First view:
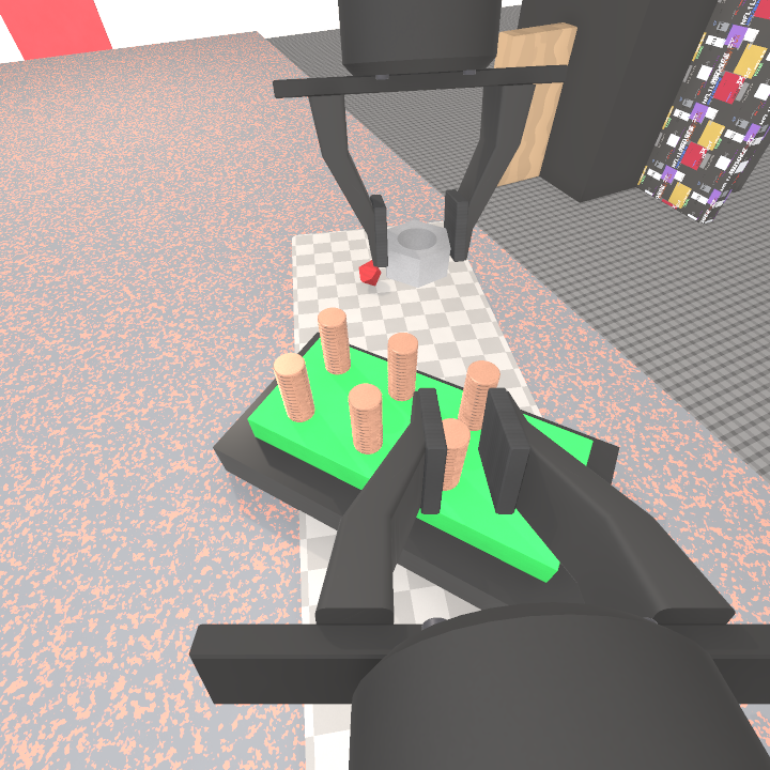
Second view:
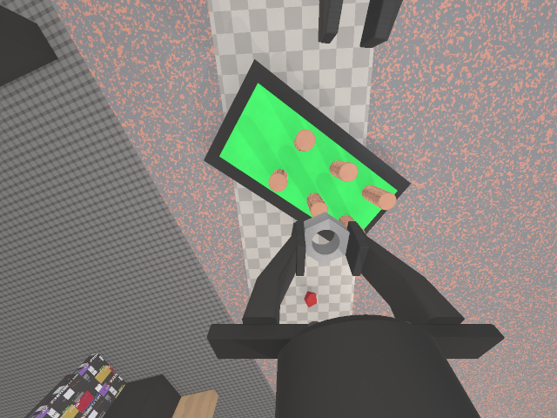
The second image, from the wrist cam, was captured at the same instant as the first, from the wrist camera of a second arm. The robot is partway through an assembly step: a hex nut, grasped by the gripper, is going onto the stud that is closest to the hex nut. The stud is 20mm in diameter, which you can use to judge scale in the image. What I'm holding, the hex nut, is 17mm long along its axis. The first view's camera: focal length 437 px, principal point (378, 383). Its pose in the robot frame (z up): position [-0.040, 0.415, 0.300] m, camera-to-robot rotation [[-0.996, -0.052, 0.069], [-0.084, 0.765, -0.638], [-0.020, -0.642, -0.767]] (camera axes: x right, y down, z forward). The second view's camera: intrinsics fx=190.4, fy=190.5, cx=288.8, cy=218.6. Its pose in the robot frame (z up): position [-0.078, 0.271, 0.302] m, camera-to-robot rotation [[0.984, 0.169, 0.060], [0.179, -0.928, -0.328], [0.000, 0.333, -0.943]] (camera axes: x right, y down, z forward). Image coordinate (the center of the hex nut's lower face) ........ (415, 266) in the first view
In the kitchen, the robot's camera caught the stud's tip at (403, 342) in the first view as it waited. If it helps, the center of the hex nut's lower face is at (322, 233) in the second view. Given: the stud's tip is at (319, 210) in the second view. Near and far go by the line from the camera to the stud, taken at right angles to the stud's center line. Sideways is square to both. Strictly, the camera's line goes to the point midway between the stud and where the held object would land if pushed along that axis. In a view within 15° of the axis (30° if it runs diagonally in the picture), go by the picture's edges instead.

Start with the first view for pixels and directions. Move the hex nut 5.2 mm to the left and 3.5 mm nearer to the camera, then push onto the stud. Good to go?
Yes. It's already straight, so go ahead.
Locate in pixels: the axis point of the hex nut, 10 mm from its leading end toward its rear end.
(416, 250)
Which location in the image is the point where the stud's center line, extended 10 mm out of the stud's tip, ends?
(403, 330)
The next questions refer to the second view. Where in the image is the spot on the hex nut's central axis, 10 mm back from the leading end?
(324, 238)
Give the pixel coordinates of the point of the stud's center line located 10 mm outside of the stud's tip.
(320, 213)
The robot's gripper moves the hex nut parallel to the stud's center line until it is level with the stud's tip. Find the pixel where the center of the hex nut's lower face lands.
(314, 213)
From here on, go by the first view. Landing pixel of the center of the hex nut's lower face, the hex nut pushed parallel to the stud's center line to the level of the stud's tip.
(411, 338)
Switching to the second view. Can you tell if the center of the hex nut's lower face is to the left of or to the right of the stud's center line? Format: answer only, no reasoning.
left
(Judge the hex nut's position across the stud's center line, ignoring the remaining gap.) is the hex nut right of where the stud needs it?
no
